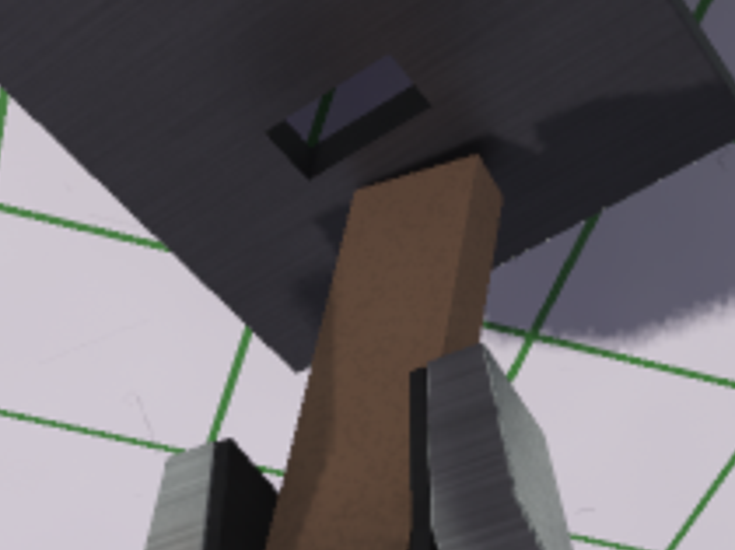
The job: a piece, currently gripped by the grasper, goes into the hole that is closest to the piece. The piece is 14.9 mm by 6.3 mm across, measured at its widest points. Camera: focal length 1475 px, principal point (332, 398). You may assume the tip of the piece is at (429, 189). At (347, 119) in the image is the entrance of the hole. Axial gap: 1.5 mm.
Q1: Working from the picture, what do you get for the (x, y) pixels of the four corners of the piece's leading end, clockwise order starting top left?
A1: (363, 189), (475, 156), (495, 189), (385, 220)
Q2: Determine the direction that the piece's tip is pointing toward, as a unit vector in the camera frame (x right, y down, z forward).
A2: [0.18, -0.77, 0.61]
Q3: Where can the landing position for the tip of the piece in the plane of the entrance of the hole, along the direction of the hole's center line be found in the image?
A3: (428, 181)
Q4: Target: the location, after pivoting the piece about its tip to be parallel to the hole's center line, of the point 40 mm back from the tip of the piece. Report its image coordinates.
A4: (437, 458)
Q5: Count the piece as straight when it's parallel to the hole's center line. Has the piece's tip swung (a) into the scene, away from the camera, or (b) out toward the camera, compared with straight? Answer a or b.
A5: b
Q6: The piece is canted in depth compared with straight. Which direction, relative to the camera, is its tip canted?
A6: Toward the camera
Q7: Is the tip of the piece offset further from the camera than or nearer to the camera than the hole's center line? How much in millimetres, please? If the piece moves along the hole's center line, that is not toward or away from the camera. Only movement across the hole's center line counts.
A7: Further, 8.0 mm
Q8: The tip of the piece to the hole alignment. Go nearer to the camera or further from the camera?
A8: Nearer
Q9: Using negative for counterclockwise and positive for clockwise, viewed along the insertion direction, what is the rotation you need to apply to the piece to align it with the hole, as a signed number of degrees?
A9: -8°
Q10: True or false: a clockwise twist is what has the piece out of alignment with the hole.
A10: True
